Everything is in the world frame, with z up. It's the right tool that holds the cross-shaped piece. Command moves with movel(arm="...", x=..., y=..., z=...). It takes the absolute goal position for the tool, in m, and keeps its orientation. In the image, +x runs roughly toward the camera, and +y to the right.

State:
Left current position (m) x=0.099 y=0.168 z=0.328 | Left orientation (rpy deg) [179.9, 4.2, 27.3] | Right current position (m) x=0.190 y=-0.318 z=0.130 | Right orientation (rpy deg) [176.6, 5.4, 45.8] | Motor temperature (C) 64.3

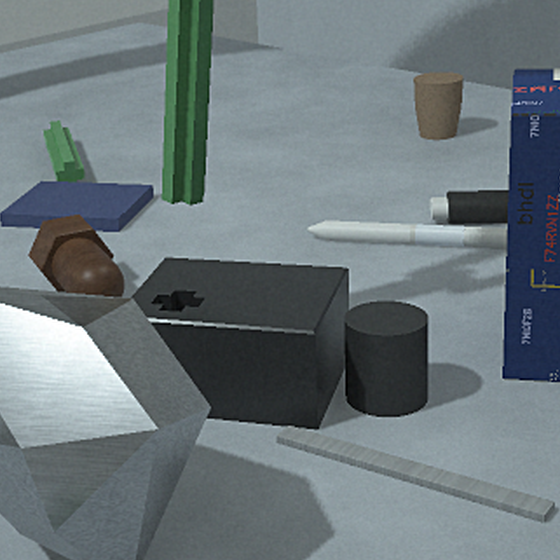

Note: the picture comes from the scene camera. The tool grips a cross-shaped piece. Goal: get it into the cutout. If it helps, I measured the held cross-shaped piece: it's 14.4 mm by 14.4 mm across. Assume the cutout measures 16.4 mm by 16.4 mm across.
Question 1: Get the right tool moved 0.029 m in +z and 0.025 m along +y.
movel(arm="right", x=0.190, y=-0.293, z=0.159)
